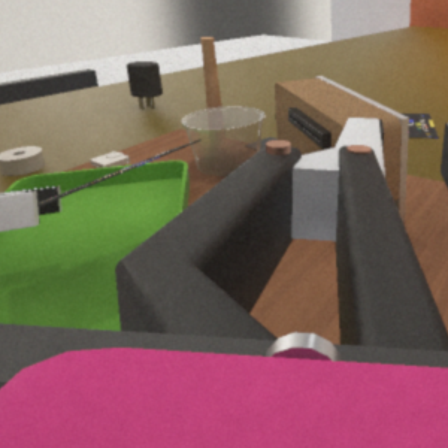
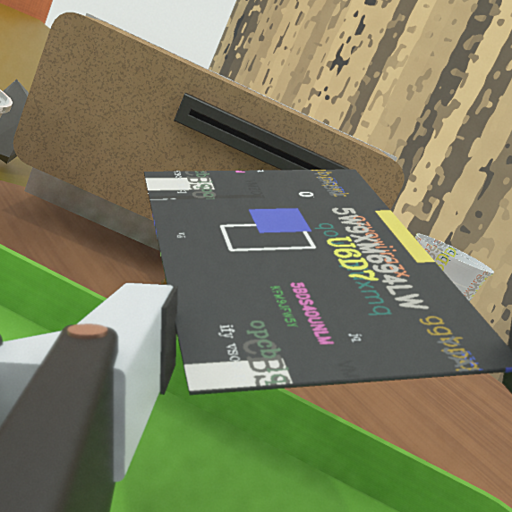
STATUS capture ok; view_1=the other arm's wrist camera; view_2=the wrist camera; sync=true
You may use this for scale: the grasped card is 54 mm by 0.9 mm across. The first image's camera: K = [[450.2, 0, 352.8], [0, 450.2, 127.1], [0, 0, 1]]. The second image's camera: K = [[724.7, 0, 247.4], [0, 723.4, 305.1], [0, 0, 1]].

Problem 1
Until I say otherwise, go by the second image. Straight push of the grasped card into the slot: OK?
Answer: Not yet. Tilt the grasped card's tail end 14 degrees left and 15 degrees up in the image, pivoting on its tip. Turn it 21 degrees clockwise, as seen from its tail end. Then guide it straight in.
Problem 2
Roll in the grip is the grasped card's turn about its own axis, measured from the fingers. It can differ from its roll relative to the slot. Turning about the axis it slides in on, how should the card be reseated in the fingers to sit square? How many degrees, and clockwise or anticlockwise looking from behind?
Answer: 2 degrees anticlockwise
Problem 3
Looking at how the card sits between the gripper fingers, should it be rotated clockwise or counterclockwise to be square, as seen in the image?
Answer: Counterclockwise
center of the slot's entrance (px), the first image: x=303, y=127
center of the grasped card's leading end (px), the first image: x=184, y=145
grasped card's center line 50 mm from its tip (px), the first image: x=95, y=181
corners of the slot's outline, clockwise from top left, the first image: x=290, y=115, x=319, y=138, x=319, y=141, x=290, y=117
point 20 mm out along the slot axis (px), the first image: x=274, y=131
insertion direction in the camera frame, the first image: [0.90, -0.14, 0.42]
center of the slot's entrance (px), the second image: x=262, y=145
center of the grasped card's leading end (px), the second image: x=252, y=171
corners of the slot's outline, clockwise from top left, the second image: x=192, y=110, x=333, y=175, x=330, y=179, x=190, y=115
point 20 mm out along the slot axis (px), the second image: x=260, y=150
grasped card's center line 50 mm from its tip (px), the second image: x=304, y=267
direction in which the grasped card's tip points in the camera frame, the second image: [-0.20, -0.52, 0.83]
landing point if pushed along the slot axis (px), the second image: x=261, y=146
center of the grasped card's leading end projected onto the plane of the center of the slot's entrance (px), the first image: x=303, y=127
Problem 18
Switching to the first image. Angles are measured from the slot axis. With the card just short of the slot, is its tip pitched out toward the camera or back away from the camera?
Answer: Back away from the camera
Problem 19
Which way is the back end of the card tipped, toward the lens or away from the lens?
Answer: Toward the lens
